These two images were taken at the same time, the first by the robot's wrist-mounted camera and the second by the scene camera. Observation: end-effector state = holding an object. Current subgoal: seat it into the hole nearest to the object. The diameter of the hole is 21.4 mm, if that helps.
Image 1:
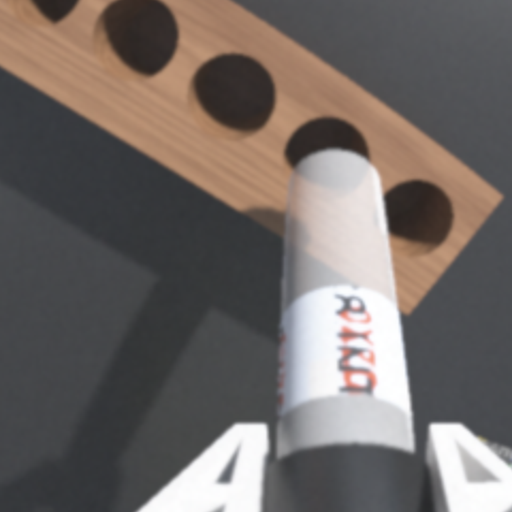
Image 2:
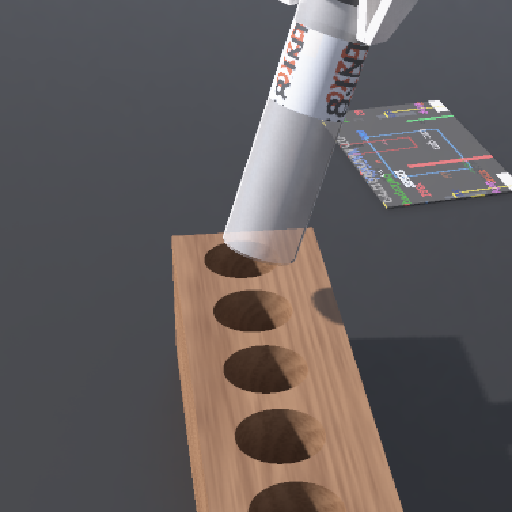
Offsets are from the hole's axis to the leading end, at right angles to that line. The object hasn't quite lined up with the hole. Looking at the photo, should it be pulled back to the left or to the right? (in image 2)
It should be pulled back to the left.
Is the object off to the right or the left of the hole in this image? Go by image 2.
The right
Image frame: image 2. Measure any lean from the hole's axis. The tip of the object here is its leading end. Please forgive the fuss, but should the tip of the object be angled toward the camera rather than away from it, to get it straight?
No
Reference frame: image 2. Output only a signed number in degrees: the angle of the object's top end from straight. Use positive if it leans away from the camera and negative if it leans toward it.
13
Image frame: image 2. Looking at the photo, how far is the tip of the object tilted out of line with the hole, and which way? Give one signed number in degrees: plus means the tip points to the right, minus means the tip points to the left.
-18°
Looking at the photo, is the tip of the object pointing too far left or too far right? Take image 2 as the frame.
It's pointing too far left.
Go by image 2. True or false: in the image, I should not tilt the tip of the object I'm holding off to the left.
True
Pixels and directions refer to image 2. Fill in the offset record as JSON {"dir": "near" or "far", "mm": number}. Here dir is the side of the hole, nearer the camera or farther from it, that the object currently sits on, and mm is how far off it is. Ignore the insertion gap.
{"dir": "far", "mm": 1.7}
